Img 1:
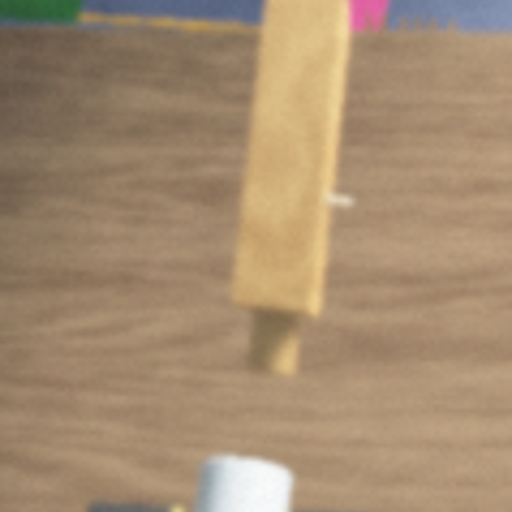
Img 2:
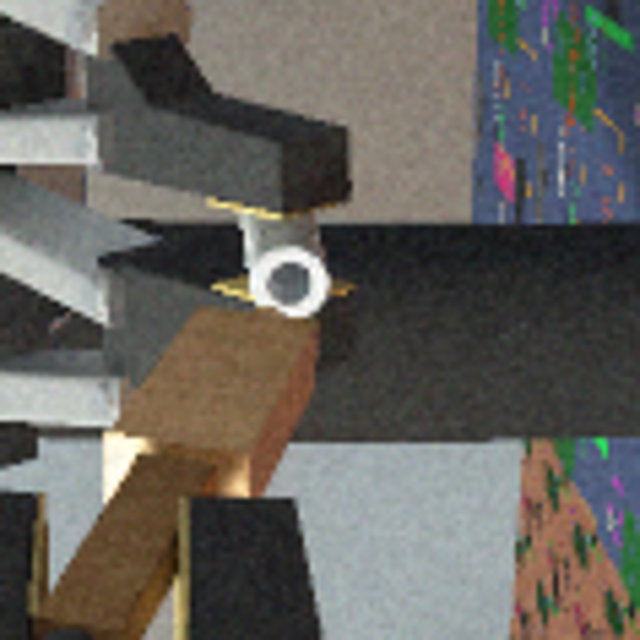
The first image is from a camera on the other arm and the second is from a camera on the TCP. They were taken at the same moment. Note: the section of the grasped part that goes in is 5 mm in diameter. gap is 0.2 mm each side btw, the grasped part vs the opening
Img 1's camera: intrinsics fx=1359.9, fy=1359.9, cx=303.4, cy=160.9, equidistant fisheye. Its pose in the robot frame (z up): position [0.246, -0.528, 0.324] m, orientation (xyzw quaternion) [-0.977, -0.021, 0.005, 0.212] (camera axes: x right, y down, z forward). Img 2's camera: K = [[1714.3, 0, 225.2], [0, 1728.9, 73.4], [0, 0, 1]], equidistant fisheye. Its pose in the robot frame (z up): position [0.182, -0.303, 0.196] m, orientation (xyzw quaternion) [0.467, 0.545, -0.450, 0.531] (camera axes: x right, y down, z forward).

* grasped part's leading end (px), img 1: (269,373)
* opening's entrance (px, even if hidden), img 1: (246,469)
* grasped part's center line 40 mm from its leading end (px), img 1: (310,7)
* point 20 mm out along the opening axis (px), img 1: (273,293)
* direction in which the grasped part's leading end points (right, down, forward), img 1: [-0.11, 0.98, -0.16]
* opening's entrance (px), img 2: (290,283)
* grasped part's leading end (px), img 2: (269,325)
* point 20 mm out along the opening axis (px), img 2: (304,351)
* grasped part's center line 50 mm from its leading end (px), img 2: (149,528)
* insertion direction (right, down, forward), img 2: [-0.04, -0.25, 0.97]
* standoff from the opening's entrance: 9.9 mm
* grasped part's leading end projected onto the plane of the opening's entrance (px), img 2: (263,293)
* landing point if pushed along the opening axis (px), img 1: (256,464)
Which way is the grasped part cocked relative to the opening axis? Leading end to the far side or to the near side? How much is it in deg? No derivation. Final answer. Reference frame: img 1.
far side, 15.6 deg
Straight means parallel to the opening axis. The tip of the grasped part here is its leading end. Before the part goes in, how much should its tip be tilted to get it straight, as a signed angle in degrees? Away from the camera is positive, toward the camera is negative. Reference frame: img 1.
-15.6°
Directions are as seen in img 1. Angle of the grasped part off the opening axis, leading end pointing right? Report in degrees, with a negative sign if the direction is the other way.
2.4
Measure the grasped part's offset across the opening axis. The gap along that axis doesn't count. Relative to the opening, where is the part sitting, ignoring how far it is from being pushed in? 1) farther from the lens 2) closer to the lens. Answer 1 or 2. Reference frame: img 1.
2
